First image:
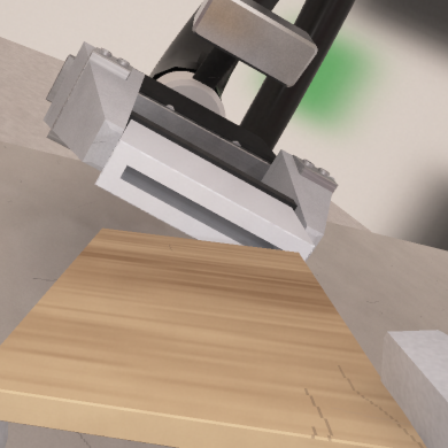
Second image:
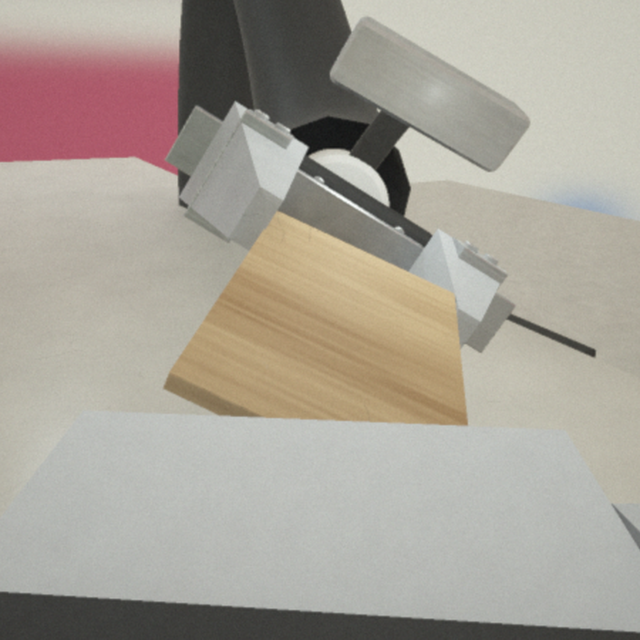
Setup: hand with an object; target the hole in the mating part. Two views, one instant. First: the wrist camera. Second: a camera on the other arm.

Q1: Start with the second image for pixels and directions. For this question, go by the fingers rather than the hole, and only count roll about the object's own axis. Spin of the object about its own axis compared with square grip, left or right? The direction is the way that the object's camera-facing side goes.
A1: Left
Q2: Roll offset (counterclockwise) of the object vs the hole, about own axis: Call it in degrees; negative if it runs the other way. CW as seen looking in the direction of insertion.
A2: 24
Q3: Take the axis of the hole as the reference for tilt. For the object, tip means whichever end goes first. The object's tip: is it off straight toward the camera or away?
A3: Away, by 8°.
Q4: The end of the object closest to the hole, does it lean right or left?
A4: It leans left.
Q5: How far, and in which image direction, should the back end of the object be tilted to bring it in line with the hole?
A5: 7° to the left
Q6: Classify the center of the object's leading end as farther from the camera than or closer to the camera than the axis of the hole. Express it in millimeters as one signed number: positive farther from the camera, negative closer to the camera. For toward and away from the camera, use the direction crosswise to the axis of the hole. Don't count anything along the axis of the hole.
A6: 5
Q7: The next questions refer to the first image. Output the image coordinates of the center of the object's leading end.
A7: (198, 246)
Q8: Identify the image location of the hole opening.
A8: (205, 216)
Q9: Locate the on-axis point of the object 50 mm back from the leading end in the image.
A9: (194, 332)
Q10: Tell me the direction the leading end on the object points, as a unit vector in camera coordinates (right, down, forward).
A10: [0.07, 0.00, 1.00]
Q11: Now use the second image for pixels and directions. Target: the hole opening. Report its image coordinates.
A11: (316, 467)
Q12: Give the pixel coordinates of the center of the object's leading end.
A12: (317, 453)
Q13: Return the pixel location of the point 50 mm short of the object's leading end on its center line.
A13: (352, 301)
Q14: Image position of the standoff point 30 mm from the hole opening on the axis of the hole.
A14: (323, 364)
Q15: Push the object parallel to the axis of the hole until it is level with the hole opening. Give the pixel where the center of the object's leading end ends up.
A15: (314, 498)
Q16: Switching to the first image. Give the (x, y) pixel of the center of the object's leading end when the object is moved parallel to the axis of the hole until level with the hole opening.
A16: (197, 230)
